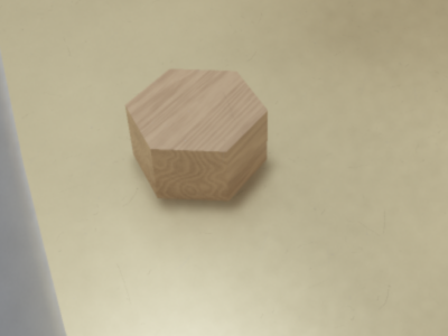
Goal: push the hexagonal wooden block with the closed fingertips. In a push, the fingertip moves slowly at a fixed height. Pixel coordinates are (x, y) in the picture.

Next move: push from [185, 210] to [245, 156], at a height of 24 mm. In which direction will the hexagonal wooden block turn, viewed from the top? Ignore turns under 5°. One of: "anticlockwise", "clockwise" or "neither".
anticlockwise
